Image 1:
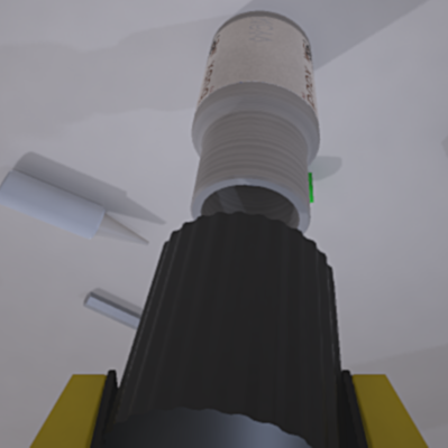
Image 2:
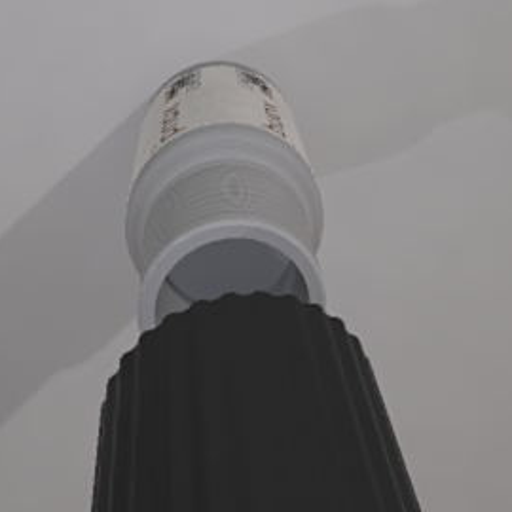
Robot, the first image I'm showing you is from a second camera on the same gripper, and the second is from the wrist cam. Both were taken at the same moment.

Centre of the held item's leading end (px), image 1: (244, 275)
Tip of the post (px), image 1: (249, 217)
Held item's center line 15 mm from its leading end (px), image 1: (235, 361)
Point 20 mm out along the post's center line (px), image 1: (243, 313)
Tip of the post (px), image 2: (233, 310)
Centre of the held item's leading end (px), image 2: (240, 408)
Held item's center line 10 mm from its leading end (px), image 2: (249, 486)
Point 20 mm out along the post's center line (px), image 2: (242, 421)
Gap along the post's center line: 14.6 mm
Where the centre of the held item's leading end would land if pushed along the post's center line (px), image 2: (233, 329)
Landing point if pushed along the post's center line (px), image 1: (249, 209)
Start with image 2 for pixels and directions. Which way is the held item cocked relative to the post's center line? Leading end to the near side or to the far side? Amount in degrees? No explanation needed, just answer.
Near side, 7°
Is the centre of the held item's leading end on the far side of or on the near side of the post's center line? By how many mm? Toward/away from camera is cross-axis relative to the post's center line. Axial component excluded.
Far side, 2.9 mm
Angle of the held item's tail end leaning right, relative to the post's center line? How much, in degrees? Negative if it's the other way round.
+2
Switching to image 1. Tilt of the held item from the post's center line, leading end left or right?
Right
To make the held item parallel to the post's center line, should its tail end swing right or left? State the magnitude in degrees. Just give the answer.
Right, 2°
